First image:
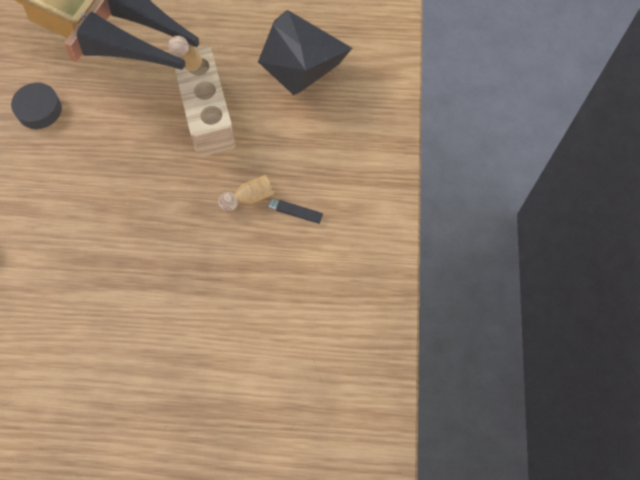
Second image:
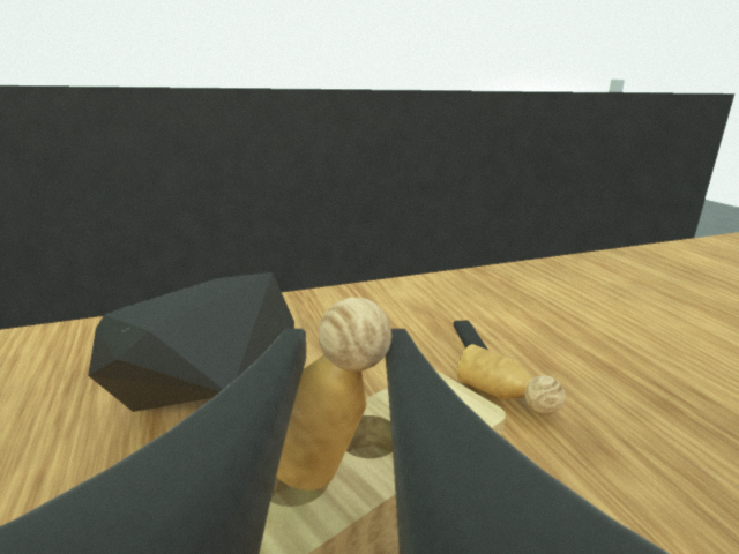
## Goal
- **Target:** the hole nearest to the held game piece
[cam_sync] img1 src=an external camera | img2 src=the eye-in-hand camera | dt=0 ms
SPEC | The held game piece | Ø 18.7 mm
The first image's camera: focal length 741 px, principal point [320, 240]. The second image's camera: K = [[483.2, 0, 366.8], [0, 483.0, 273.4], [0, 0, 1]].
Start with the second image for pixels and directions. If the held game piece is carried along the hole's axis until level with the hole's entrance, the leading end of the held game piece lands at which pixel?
[301, 489]

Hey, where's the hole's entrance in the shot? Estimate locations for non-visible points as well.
[295, 477]

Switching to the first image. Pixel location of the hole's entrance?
[198, 66]

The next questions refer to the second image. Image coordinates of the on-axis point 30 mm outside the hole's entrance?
[290, 383]

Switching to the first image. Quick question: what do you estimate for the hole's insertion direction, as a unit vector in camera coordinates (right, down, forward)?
[0.00, 0.38, 0.92]

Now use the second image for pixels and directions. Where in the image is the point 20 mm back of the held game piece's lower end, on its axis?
[327, 399]

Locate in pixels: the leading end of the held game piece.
[300, 461]

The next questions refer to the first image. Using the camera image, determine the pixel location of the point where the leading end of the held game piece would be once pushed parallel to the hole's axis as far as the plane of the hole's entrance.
[193, 66]

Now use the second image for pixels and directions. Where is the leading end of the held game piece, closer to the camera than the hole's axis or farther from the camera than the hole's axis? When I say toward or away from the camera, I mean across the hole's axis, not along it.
Closer

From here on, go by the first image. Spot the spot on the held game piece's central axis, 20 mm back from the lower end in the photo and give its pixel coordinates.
[185, 53]

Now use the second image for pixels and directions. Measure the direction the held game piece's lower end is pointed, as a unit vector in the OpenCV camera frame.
[-0.37, 0.87, 0.32]

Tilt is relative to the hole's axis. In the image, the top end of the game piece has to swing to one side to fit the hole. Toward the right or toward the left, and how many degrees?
Toward the left, 20°

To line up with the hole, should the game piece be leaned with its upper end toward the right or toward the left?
Its upper end should be leaned toward the left.

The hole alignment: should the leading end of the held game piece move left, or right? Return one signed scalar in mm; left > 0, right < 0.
2

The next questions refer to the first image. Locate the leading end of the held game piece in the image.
[191, 60]
